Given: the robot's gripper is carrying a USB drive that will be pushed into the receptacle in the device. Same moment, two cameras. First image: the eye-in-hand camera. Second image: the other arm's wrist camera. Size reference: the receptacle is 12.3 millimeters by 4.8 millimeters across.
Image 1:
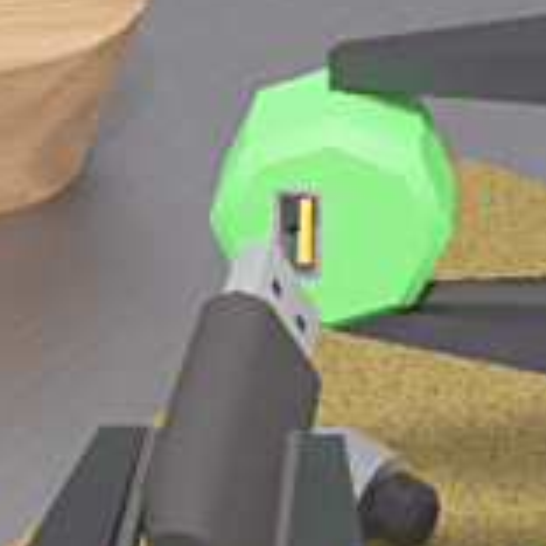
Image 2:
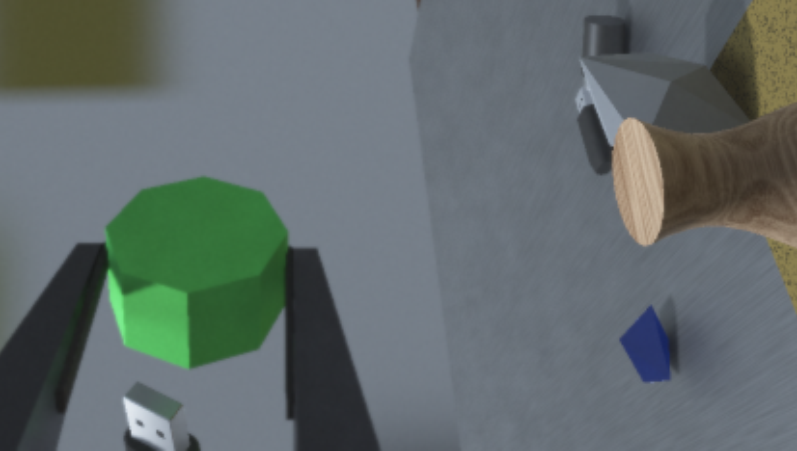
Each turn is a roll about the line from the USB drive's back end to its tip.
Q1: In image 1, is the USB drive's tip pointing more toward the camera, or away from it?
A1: Away

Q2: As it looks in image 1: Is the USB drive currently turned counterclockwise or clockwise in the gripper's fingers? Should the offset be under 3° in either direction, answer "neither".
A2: Counterclockwise
